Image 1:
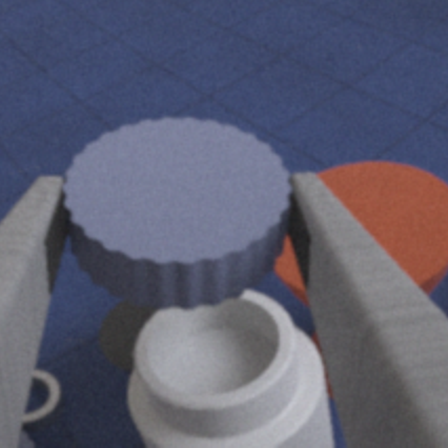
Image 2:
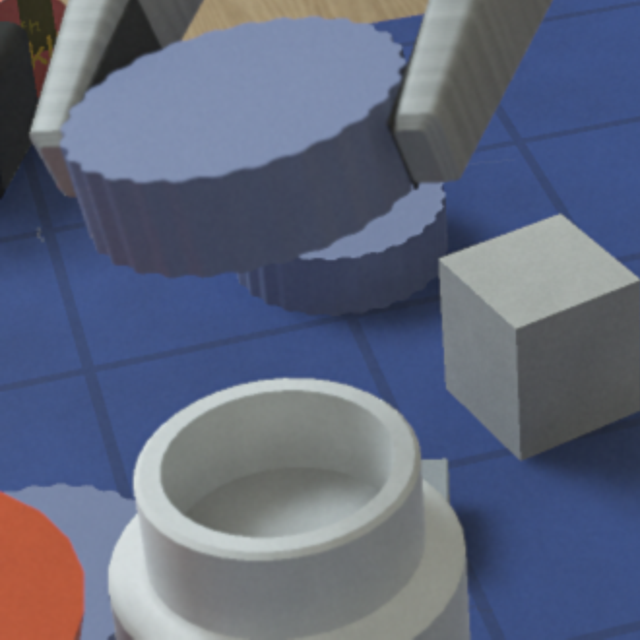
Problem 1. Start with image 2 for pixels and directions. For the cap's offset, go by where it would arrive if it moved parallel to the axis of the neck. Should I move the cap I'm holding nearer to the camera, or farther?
I should move it nearer.
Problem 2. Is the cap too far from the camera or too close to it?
Too far from the camera, by 2 mm.
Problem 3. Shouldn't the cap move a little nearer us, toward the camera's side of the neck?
Yes
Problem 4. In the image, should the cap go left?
Yes
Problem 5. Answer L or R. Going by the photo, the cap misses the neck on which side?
R
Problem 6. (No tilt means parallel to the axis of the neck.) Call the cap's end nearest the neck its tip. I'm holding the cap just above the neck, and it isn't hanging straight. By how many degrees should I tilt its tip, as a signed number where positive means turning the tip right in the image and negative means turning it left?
-9°
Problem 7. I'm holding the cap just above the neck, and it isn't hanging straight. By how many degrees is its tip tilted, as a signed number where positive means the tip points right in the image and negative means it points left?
9°
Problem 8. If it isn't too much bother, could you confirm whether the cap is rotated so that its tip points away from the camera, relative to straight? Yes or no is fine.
No
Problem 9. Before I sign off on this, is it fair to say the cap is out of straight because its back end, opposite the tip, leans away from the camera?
Yes
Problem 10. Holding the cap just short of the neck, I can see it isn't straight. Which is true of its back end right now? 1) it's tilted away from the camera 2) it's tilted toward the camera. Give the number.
1
